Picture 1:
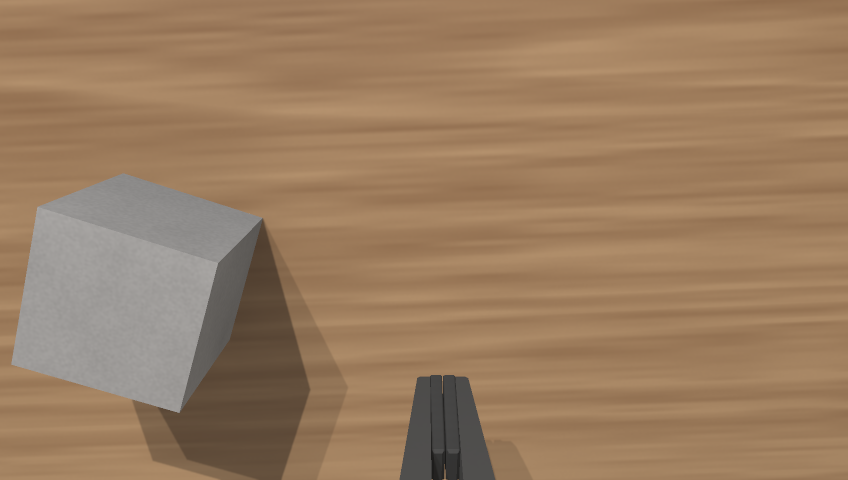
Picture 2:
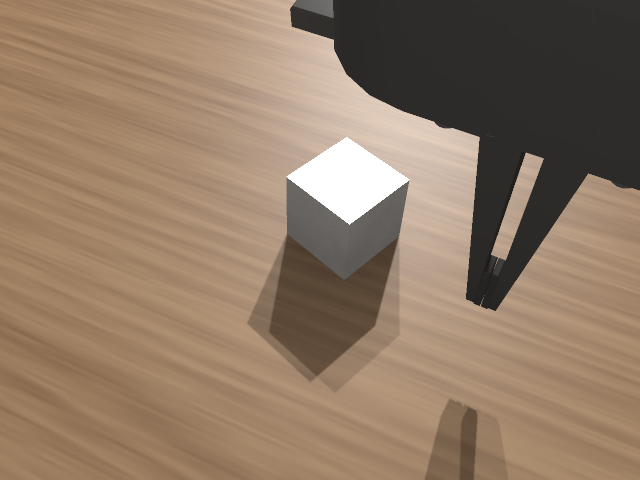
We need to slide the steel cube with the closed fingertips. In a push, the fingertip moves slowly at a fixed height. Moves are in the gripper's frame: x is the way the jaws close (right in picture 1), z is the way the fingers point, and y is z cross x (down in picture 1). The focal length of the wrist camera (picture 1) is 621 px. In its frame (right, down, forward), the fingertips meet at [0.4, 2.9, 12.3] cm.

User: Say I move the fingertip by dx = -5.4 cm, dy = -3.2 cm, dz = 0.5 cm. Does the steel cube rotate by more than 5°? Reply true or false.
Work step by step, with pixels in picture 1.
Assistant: The push goes from [442, 387] to [150, 227].
In picture 1, it goes mostly left.
The center of mass is at [149, 284]. Projected to the push's height, it's at [136, 294].
The push's line passes above the center of mass.
Pushing left, above the center of mass, turns it counterclockwise.
Answer: true

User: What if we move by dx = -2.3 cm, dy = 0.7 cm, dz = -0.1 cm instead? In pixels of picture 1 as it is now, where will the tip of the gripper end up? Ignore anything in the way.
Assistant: [328, 420]
